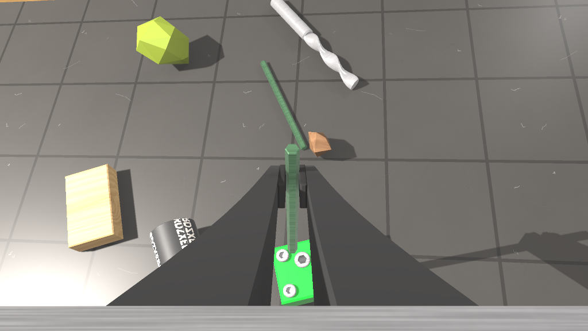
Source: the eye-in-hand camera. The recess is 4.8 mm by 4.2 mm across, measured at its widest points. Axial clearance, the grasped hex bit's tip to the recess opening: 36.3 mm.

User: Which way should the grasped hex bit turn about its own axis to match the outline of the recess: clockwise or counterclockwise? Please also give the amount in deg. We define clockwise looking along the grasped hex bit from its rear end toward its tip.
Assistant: Can't tell exactly from this view: probably between 12° clockwise and 16° counterclockwise. I'd look again from closer, or from another side.
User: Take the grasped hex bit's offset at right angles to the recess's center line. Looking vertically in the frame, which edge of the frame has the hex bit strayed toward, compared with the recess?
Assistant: The bottom edge
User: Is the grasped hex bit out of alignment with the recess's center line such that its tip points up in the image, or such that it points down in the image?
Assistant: Down
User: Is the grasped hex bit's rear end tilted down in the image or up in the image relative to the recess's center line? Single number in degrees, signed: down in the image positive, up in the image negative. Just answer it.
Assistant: -10
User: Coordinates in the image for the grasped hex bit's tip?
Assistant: (292, 249)
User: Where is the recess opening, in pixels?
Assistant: (302, 259)
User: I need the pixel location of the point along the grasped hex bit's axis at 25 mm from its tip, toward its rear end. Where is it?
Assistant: (292, 224)
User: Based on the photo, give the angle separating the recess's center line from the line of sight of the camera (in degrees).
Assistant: 12
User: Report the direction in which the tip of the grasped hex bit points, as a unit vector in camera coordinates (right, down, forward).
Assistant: [0.00, 0.55, 0.84]
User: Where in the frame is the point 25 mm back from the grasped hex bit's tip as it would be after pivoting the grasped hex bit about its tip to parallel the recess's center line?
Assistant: (285, 235)
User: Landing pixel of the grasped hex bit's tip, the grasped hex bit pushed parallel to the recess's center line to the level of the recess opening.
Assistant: (300, 264)
